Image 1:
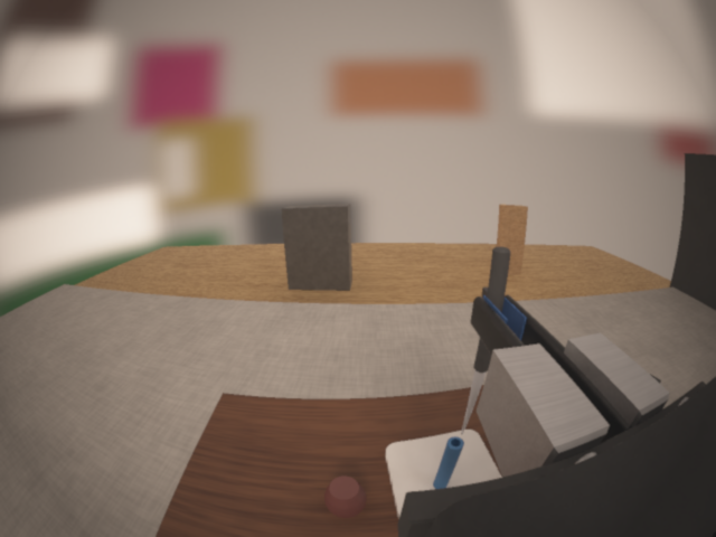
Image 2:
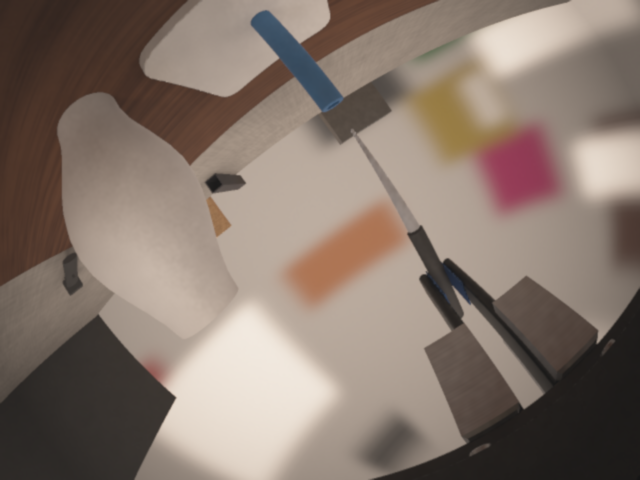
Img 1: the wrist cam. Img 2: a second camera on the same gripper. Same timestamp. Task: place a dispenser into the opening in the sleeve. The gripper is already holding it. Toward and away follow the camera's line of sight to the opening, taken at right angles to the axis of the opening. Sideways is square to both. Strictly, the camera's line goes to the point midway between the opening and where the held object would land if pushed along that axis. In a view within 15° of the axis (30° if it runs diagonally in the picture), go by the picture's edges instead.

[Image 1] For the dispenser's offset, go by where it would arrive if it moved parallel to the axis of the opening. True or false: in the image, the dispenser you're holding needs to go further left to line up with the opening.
True

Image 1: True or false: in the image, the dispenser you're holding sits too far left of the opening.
False

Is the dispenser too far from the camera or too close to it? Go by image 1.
Too close to the camera, by 3 mm.
